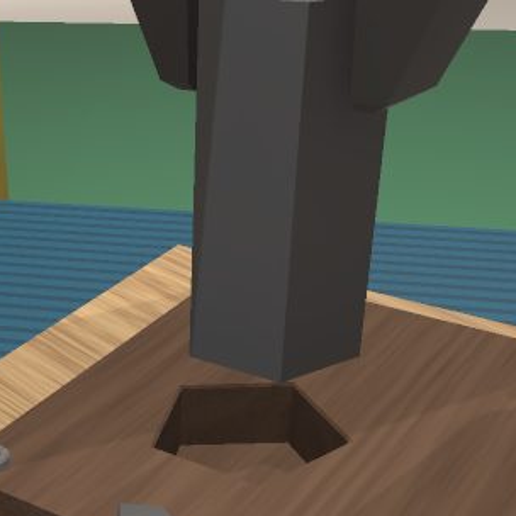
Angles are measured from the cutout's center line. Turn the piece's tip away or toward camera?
away
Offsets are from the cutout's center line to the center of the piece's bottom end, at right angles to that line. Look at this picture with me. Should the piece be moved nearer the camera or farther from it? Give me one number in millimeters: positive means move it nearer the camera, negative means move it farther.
+6.2 mm
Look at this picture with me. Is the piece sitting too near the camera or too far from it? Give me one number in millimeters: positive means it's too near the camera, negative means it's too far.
-6.2 mm
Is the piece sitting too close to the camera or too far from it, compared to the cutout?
Too far
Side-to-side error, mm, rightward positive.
3.3 mm
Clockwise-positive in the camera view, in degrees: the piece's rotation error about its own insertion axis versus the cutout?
3°
